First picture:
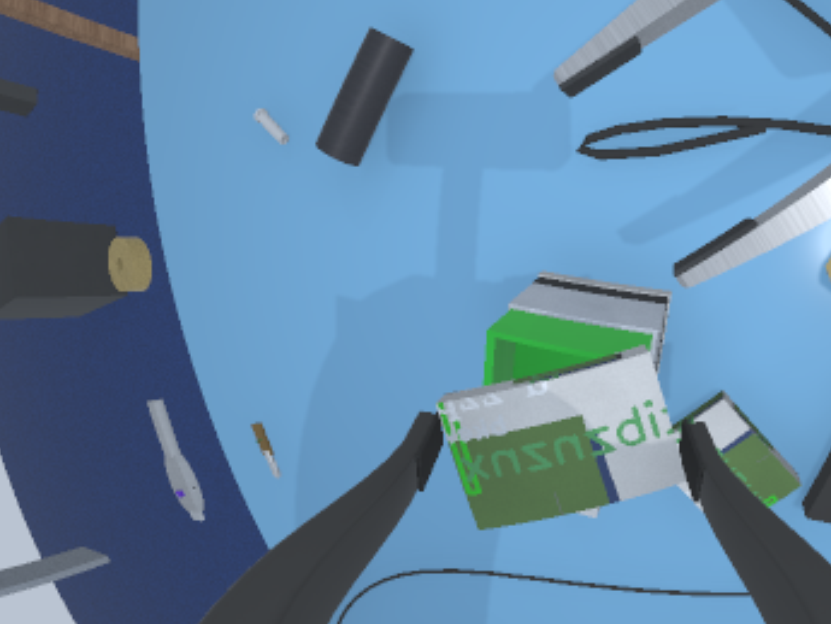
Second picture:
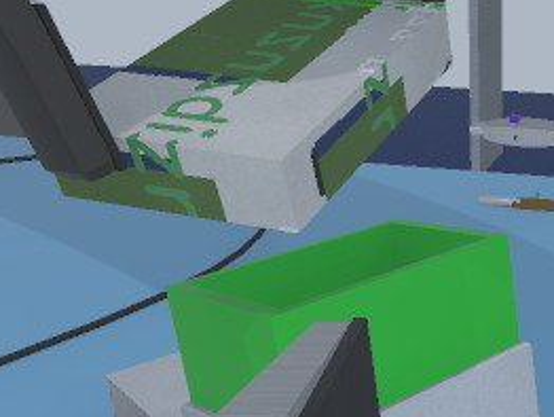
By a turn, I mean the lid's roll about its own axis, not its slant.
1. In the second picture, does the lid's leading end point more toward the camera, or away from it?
Away

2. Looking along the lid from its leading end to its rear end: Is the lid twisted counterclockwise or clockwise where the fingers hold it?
Clockwise
